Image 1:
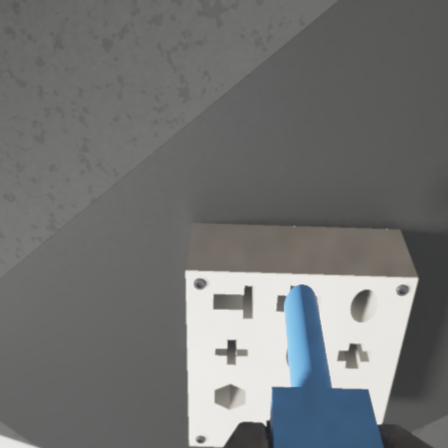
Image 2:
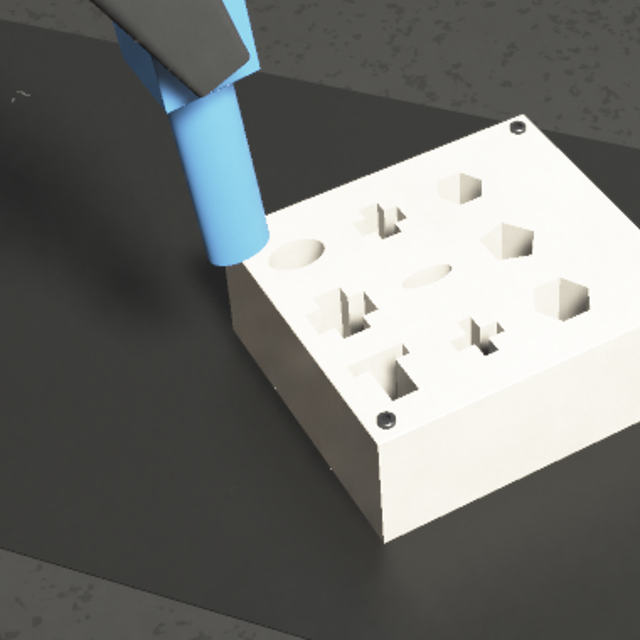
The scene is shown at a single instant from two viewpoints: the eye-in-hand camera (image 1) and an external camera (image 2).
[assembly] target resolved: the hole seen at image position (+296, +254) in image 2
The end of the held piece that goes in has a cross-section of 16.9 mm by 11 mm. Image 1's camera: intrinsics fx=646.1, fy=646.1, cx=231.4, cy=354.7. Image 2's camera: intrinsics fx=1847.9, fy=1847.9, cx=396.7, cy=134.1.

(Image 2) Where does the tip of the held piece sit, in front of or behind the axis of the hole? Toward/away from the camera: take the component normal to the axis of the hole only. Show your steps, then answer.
Image 2: tip at (239, 248), hole at (296, 254)
Image 1: tip at (300, 305), hole at (363, 306)
Let g be the gap along the axis, d the offset away from image 2's camera, and s the offset to the right in image 2
s ≈ -14.9 mm
In image 2 it looks 2.8 mm out along the axis: 0.73 g + 0.68 d + 0.01 s = 2.8
In image 1 it looks -20.0 mm across the axis (right is positive): 0.74 d - 0.67 s = -20.0
Solving: g = 41.8 mm, d = -40.5 mm
Answer: In front
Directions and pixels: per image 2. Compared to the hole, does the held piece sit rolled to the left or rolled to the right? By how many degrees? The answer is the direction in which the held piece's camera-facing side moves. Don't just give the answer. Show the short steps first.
Across its tip, its midline runs from (214, 261) to (264, 236)
Matched to the hole, that would run from (213, 261) to (265, 236)
So it's rolled about 1° to the right
Answer: 1° right
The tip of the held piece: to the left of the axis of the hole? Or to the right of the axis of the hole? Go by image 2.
Left
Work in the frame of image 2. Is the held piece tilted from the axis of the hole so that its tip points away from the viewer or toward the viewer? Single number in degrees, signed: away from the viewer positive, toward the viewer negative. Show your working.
If it were straight, the held piece would be seen about 47° from end-on
It's seen about 45° from end-on
Its tail end leans 47 - 45 = 2° toward the viewer, so its tip points away from the viewer
Answer: 2
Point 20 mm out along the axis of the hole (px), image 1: (371, 336)
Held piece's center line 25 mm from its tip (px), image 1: (305, 345)
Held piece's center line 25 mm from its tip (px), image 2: (221, 178)
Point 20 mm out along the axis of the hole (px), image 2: (291, 201)
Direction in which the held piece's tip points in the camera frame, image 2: [0.12, 0.72, 0.68]
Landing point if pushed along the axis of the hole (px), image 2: (253, 364)
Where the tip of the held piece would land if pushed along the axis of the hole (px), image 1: (293, 241)
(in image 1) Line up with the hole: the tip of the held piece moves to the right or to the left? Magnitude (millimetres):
22.6 mm right
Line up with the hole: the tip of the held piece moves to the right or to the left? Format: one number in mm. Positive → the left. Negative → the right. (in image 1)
-22.6
